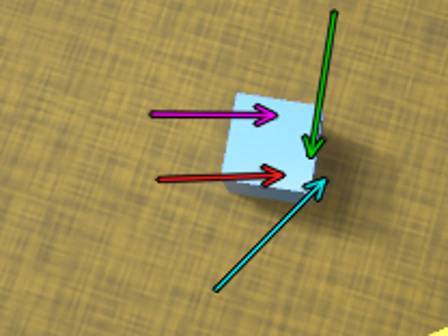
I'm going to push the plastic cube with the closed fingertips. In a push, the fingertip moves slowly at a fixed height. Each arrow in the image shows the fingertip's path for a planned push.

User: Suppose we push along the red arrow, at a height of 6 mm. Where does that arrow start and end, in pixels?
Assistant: From [159, 179] to [281, 175]

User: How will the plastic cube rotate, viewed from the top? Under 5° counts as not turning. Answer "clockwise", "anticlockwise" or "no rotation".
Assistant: anticlockwise
